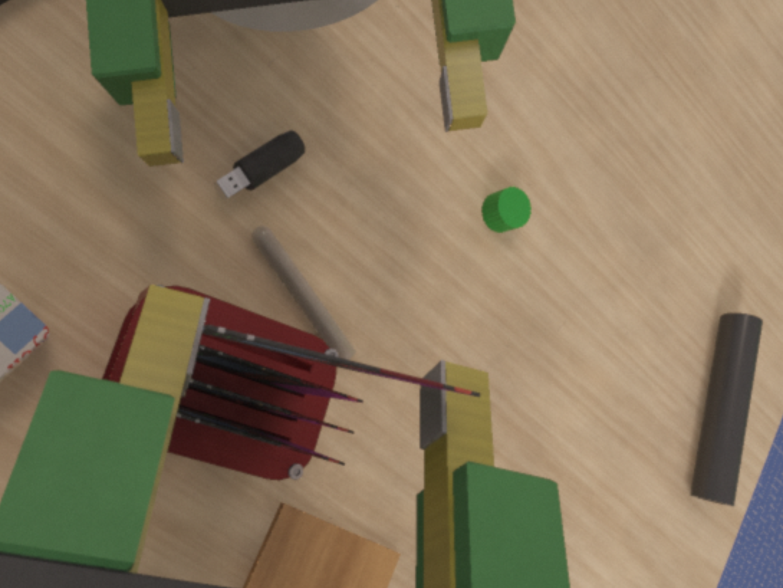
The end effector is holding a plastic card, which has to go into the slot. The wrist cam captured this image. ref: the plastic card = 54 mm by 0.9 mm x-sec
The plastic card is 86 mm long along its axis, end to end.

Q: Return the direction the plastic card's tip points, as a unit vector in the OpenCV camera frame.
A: [-0.24, 0.02, 0.97]
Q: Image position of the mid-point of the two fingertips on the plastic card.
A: [322, 342]
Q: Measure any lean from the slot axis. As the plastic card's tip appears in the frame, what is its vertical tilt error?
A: Tip tilted up
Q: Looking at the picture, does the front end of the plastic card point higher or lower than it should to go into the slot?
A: higher
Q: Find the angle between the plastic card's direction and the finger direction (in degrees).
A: 60°
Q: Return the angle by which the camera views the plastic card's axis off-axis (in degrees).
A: 9°
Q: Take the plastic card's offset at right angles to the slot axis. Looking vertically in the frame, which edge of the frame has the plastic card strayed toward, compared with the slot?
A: The bottom edge
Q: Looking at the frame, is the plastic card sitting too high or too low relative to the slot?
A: Too low
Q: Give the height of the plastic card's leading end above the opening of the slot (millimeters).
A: 31.7 mm
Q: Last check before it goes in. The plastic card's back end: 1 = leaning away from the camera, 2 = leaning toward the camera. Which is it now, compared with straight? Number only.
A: 2
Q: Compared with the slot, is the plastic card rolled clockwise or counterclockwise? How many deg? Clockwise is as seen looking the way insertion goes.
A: Counterclockwise, 5°
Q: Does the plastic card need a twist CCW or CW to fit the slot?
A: It needs a 5° twist CW.
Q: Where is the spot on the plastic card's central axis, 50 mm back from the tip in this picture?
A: [310, 356]
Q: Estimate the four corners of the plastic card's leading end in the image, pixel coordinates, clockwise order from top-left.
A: [198, 329], [352, 367], [351, 370], [197, 332]
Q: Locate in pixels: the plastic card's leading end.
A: [277, 350]
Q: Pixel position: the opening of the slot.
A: [244, 345]
